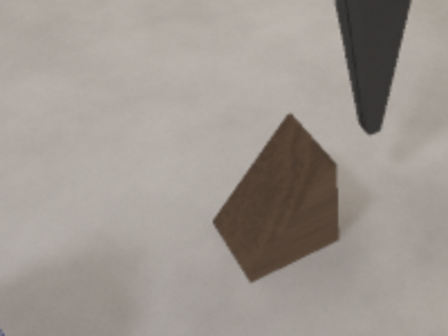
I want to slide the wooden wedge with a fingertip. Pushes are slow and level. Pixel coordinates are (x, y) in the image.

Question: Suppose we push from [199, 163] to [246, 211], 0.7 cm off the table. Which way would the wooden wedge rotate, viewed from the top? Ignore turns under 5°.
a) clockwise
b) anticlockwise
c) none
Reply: b
